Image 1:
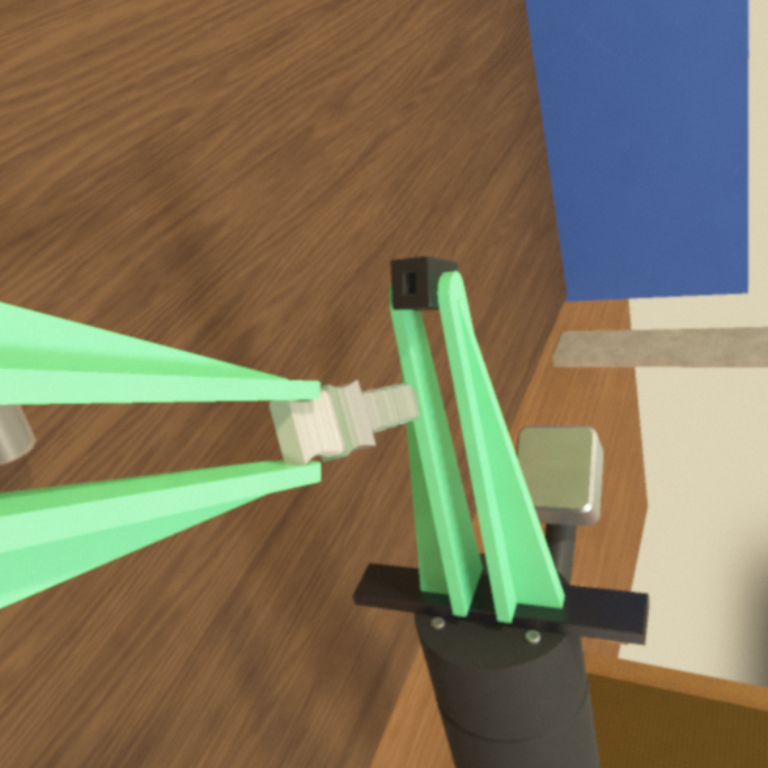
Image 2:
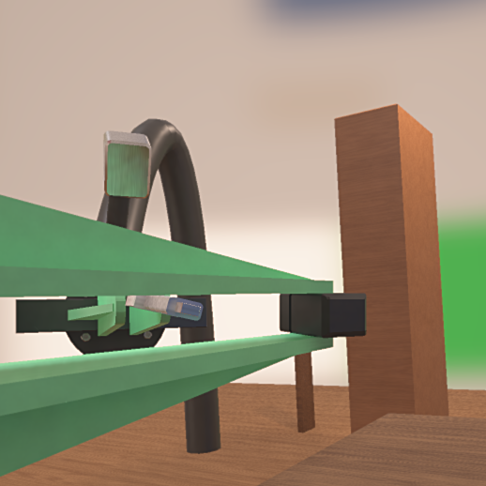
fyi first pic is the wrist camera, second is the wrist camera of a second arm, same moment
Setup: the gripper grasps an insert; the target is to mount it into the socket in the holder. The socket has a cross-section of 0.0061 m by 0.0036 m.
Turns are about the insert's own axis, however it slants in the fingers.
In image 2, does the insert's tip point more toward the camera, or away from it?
Toward

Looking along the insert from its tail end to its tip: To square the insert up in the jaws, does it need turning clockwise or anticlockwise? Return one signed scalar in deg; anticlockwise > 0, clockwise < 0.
-14

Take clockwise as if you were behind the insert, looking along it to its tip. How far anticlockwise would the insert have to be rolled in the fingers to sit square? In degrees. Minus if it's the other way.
-14

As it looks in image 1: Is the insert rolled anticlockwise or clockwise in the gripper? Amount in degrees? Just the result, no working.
Anticlockwise, 14°
